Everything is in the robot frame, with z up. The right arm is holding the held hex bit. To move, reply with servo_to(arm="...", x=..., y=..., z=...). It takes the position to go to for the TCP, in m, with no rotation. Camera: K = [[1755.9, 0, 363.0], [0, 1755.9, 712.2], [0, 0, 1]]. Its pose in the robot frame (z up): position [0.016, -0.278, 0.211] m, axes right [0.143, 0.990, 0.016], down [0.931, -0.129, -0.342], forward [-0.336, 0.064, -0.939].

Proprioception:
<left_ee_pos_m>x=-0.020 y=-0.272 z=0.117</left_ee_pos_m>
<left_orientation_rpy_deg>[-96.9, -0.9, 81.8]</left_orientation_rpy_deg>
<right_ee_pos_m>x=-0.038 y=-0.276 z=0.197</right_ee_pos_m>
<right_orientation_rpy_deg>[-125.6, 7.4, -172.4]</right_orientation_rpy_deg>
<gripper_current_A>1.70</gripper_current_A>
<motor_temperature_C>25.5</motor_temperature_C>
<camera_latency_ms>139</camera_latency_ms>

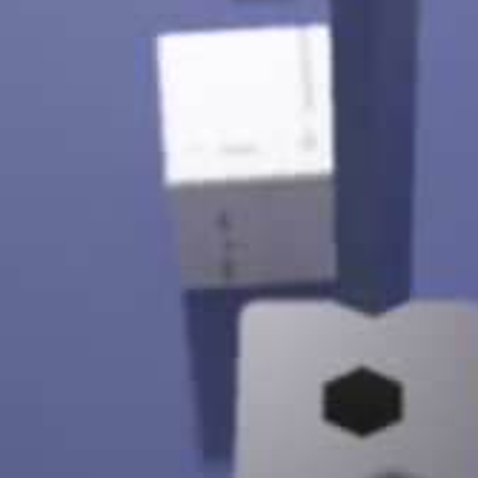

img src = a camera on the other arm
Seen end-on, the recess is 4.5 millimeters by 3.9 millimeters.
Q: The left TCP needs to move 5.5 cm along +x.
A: servo_to(arm="left", x=0.035, y=-0.272, z=0.117)
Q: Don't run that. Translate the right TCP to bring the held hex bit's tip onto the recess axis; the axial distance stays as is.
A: servo_to(arm="right", x=-0.037, y=-0.277, z=0.197)
